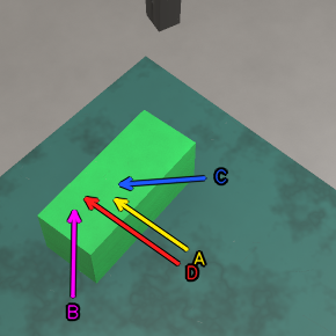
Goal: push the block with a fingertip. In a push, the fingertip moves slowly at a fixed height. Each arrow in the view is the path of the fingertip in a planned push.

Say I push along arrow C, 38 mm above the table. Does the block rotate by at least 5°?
Yes
